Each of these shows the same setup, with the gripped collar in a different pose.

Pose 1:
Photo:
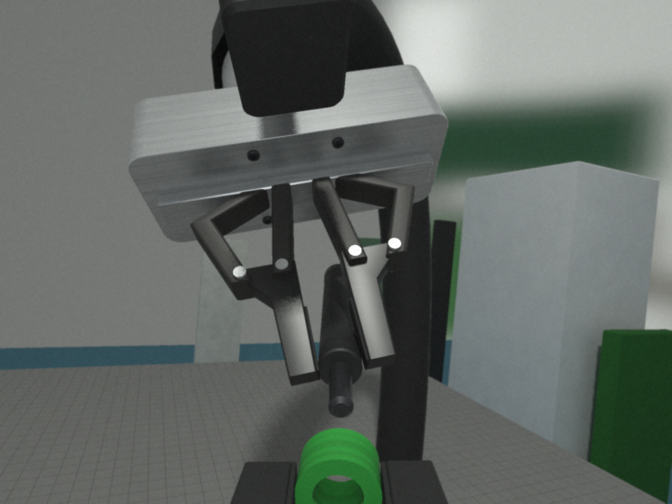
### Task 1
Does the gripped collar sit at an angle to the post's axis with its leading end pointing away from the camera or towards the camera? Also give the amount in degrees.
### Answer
Away, 3°
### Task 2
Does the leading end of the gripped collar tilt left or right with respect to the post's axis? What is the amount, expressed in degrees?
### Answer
Right, 3°
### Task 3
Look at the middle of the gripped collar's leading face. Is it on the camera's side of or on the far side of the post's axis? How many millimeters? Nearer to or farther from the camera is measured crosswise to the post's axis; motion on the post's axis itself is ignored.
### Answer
Camera's side, 9.6 mm
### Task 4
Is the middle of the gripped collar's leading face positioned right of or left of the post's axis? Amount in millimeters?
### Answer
Left, 0.4 mm
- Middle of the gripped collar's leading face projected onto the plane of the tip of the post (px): (338, 379)
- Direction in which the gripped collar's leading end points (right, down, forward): [0.04, -0.23, 0.97]

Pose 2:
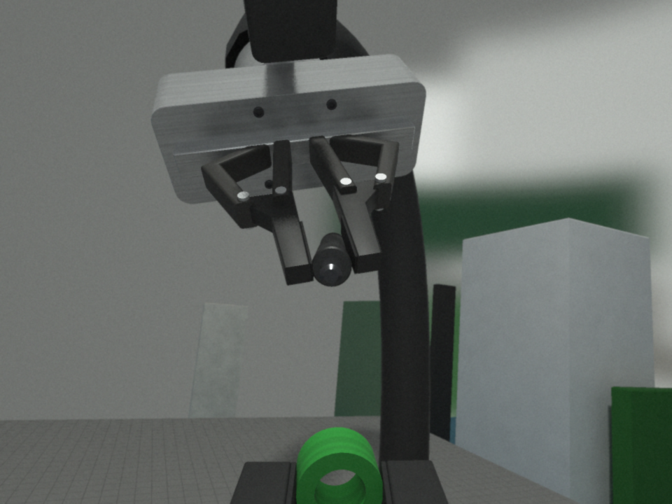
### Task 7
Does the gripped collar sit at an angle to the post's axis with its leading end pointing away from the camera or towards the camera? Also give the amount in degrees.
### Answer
0°
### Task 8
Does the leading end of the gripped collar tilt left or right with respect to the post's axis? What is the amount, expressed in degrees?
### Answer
Left, 5°
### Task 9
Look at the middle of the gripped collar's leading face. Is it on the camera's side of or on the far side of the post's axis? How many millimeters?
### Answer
Far side, 30.7 mm
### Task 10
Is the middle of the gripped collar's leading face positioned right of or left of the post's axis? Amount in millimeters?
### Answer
Right, 2.4 mm
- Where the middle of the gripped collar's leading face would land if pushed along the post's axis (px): (335, 373)
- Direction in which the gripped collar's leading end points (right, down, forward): [-0.09, -0.11, 0.99]

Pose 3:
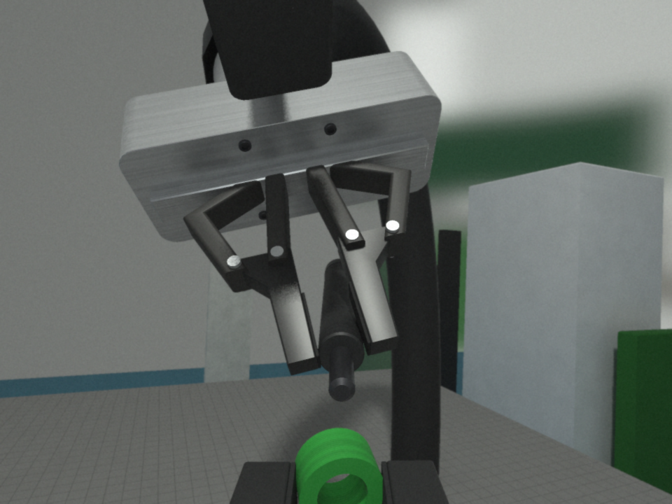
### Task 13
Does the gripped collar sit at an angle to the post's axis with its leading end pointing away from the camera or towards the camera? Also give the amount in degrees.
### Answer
Away, 2°
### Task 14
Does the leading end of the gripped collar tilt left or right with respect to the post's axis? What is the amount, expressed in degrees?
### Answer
Left, 11°
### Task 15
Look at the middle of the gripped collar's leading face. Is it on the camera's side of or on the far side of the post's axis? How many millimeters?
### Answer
Camera's side, 0.1 mm
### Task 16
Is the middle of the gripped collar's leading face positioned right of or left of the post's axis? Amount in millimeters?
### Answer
Left, 2.0 mm
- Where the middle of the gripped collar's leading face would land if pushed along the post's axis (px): (334, 392)
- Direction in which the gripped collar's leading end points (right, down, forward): [-0.19, -0.21, 0.96]

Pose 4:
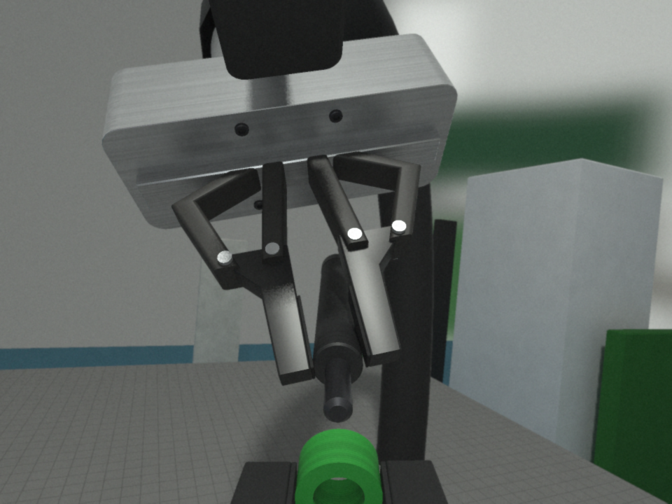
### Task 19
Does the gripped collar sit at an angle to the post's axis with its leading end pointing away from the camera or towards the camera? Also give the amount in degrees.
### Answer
0°
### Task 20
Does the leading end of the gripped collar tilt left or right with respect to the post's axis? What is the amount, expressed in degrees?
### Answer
0°
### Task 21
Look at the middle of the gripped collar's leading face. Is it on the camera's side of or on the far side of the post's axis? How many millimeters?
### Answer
0.0 mm
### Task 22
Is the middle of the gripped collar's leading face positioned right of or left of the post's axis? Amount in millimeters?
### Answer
0.0 mm
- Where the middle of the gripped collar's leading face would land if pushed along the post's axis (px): (338, 413)
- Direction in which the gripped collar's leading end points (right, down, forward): [0.00, -0.27, 0.96]

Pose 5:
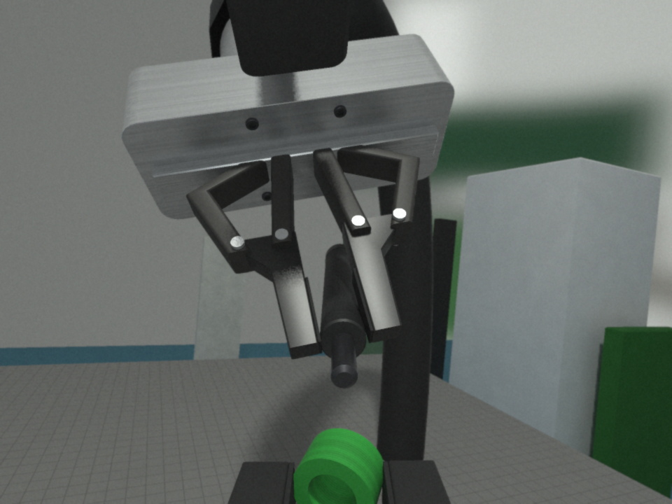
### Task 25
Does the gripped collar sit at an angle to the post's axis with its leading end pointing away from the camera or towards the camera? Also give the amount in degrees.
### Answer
Away, 2°
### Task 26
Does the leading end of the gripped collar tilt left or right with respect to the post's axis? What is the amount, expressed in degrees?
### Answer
Right, 19°
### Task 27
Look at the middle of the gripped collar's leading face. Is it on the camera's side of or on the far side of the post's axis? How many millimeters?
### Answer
Far side, 2.2 mm
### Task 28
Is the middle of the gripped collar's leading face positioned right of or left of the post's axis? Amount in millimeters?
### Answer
Left, 0.1 mm
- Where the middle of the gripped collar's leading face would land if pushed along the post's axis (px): (344, 386)
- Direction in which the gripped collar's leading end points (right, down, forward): [0.33, -0.24, 0.91]

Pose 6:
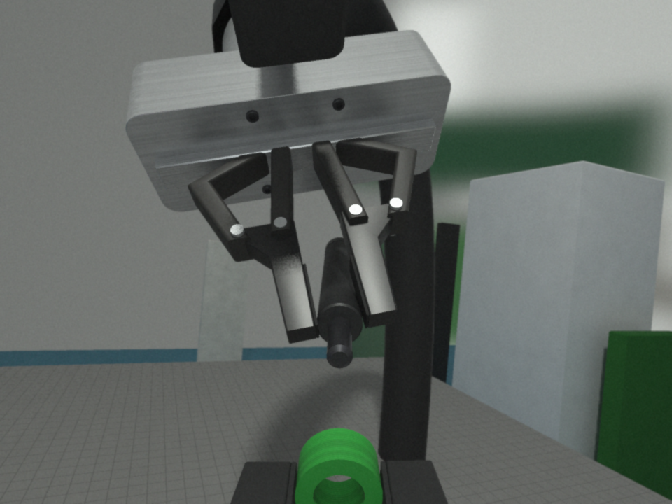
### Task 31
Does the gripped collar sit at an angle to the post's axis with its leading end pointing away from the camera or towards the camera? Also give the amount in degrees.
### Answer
Away, 2°
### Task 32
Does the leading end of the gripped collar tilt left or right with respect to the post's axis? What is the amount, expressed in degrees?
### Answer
Left, 1°
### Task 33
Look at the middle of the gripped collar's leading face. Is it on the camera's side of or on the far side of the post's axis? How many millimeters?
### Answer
Far side, 6.5 mm
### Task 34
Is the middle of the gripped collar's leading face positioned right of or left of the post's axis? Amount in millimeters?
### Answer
Left, 0.3 mm
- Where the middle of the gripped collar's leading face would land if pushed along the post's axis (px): (338, 380)
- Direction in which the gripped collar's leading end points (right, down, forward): [-0.01, -0.22, 0.97]

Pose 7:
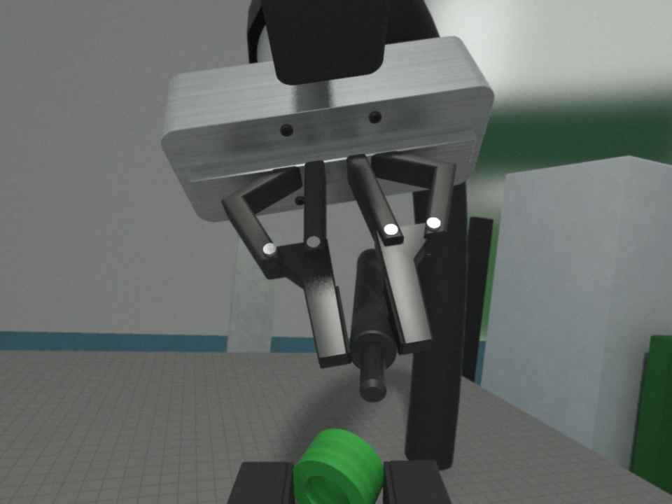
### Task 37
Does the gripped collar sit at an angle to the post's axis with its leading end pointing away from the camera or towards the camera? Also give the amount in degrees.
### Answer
Towards, 3°
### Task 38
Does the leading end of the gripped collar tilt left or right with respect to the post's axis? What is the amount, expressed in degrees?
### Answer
Right, 22°
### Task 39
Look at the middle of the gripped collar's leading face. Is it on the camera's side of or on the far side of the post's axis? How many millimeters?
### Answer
Camera's side, 1.4 mm
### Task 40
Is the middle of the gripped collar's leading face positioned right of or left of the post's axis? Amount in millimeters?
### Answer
Left, 5.1 mm
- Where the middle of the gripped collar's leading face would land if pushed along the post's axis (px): (353, 388)
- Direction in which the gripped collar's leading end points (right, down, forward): [0.45, -0.30, 0.84]
